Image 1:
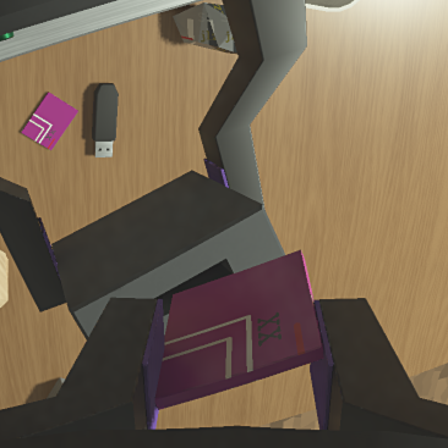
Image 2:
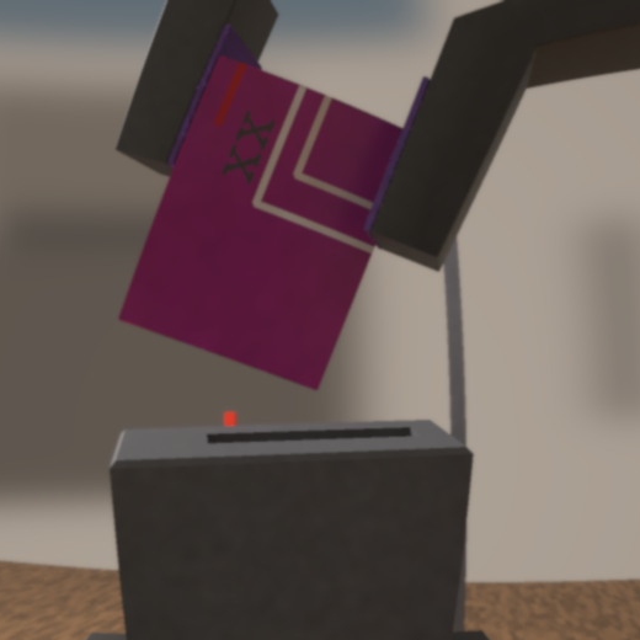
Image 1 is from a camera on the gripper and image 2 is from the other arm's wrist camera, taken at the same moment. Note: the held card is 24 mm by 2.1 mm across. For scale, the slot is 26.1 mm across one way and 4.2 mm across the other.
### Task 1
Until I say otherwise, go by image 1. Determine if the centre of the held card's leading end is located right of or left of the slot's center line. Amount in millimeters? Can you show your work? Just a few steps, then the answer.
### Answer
Leading end at (238, 277), slot at (171, 300)
Gap along the axis ≈ 10.5 mm
Pushed straight in, it lands at (219, 262)
Its miss has a component of 49.1 px right
Scale that way ≈ 5.13 px/mm
Offset = 49.1 / 5.13 = 9.6 mm
So: 9.6 mm right
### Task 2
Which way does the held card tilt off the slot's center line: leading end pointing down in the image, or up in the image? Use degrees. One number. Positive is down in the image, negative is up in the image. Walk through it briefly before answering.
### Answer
Leading end at (238, 277)
30 mm back along its center line: (237, 372)
If it were straight, that would be at (311, 337)
The difference has a component of 30.3 px down in the image
At about 6.67 px/mm, that's 30.3 / 6.67 = 4.5 mm
Its rear end leans asin(4.5 / 30) = 9° that way, so its leading end points up in the image
So: -9
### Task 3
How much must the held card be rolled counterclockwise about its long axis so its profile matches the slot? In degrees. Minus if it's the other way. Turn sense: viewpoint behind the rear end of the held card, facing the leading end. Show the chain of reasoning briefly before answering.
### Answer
Across its leading end, its midline runs from (175, 298) to (302, 254)
Matched to the slot, that would run from (176, 301) to (301, 251)
So it's rolled about 2° clockwise
So: 2
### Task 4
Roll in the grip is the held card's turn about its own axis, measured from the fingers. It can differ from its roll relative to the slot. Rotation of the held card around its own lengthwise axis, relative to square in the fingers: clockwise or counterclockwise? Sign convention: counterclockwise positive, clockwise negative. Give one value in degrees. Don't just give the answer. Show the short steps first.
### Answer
Across its leading end, its midline runs from (175, 298) to (302, 254)
Square in the fingers, that would run from (169, 276) to (306, 276)
So it's rolled about 22° counterclockwise
So: 22
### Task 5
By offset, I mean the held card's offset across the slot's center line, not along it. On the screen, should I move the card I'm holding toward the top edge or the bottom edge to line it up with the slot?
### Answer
bottom
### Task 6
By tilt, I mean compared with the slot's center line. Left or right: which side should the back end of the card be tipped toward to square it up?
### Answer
Right
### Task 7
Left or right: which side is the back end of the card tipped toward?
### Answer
Left
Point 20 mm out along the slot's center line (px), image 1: (201, 338)
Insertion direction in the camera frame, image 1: [-0.31, -0.06, 0.95]
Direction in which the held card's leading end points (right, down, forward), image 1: [0.02, -0.21, 0.98]
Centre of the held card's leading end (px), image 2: (218, 354)
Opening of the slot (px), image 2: (314, 434)
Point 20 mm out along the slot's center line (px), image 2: (316, 269)
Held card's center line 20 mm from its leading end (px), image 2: (281, 189)
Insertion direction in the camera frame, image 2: [0.00, 0.96, 0.29]
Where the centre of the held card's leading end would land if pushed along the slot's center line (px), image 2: (220, 443)
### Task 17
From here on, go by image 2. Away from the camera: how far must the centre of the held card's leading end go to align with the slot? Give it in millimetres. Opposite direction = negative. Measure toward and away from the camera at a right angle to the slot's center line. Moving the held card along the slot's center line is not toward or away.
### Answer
3.4
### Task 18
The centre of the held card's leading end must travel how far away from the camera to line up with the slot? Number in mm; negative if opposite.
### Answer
3.4
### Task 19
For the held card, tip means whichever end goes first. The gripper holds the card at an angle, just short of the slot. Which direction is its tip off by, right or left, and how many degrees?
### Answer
Left, 21 degrees
